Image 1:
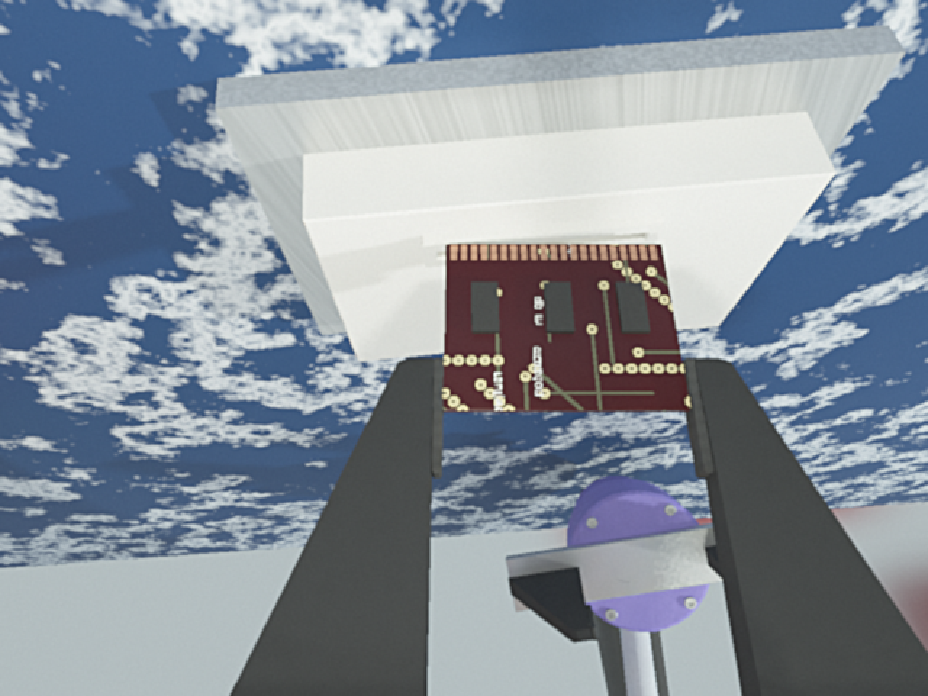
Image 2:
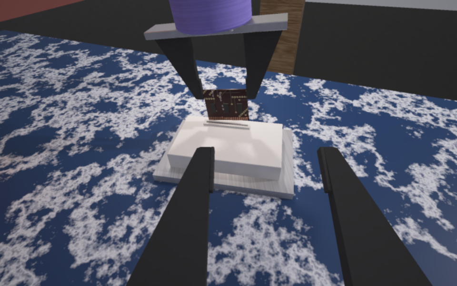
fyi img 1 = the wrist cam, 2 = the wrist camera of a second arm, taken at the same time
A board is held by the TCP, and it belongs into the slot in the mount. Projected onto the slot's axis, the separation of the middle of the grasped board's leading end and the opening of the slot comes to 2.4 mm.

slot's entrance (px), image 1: x=542, y=246
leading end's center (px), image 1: x=553, y=245
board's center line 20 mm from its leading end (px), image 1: x=559, y=332
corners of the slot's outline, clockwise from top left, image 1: x=437, y=252, x=647, y=233, x=644, y=239, x=438, y=258
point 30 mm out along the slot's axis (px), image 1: x=568, y=376
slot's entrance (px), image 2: x=226, y=123
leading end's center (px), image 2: x=228, y=119
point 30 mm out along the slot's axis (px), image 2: x=226, y=98
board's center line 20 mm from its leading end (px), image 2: x=226, y=103
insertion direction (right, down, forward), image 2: [0.02, 0.75, 0.67]
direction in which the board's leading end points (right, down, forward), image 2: [0.12, 0.75, 0.65]
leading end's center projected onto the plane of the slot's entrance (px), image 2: x=228, y=121
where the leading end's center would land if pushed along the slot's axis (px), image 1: x=551, y=235
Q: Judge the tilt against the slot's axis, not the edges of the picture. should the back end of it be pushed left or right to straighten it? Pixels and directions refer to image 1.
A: right
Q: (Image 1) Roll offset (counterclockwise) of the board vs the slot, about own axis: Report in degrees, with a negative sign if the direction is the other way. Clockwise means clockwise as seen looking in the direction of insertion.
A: -1
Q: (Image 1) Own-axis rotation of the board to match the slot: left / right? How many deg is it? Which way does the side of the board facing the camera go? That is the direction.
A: 1° left
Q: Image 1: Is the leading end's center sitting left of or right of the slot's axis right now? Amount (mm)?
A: 2.1 mm right
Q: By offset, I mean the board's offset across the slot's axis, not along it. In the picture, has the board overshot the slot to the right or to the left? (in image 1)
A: It has overshot to the right.
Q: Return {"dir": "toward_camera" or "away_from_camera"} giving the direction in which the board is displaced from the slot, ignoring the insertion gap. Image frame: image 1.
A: {"dir": "toward_camera"}
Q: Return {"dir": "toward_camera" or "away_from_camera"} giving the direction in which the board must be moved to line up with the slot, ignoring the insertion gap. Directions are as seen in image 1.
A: {"dir": "away_from_camera"}
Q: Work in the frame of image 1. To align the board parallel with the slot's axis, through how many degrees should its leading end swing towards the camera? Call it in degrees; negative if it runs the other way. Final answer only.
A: 1
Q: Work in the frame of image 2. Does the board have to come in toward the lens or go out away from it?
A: in
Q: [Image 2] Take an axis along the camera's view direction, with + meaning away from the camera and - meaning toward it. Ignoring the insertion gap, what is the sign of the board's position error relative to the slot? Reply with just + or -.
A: +
